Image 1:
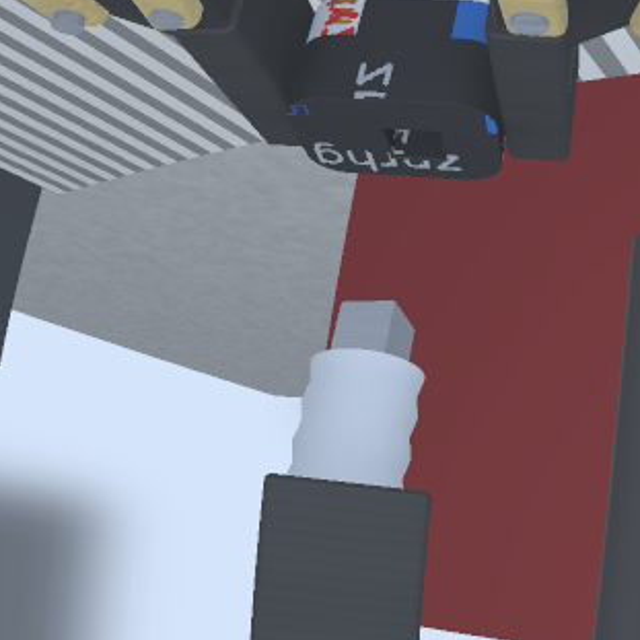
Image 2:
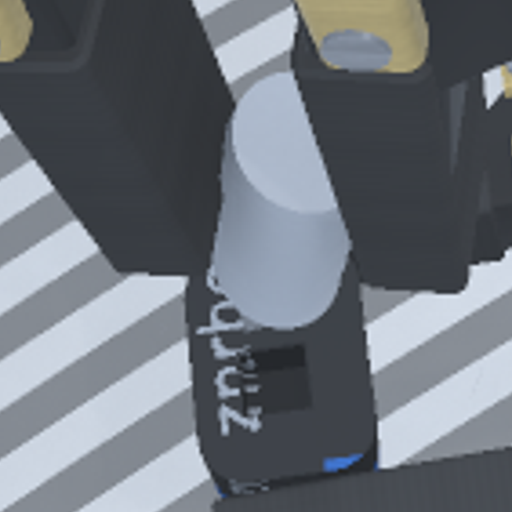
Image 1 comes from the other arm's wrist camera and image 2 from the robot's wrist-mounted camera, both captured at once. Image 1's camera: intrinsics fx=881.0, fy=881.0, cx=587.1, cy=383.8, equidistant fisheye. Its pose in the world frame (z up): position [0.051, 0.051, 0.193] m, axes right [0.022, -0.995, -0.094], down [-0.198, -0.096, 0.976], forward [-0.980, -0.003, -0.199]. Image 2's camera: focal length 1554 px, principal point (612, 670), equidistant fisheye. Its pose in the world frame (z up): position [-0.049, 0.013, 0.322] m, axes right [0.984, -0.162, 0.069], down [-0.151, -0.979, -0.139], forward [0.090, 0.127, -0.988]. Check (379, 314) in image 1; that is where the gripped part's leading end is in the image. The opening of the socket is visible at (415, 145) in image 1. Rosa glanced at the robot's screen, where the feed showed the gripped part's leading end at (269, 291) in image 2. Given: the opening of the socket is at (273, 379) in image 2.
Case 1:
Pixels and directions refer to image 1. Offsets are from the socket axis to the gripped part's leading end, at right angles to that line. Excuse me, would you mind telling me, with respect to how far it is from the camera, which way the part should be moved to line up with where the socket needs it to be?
Farther from the camera
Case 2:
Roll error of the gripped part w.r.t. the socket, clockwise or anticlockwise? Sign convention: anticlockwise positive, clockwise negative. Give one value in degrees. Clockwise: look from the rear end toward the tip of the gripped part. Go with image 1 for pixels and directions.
+12
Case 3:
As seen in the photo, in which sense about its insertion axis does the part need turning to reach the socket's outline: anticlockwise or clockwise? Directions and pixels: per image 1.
clockwise
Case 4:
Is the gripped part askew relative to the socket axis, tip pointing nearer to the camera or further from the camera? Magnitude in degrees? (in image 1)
Further, 9°
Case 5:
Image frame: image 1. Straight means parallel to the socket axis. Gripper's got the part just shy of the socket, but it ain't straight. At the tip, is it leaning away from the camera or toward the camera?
Away
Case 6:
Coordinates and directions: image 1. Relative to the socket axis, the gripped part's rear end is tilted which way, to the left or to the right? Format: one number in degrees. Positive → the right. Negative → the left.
-3
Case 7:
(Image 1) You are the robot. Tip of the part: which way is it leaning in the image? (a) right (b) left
a
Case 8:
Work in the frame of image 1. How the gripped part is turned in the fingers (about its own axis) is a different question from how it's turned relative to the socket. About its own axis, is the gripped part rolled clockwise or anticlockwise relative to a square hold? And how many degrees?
Anticlockwise, 27°
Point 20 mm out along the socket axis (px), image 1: (392, 266)
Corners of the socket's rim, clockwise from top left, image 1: (383, 129), (439, 132), (445, 160), (392, 157)
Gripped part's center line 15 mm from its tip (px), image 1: (357, 414)
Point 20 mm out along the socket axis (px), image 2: (259, 322)
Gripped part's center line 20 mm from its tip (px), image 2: (286, 210)
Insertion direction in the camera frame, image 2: [-0.13, 0.14, 0.98]
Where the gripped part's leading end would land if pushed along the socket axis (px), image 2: (287, 374)
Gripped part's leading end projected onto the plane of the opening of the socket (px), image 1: (411, 139)
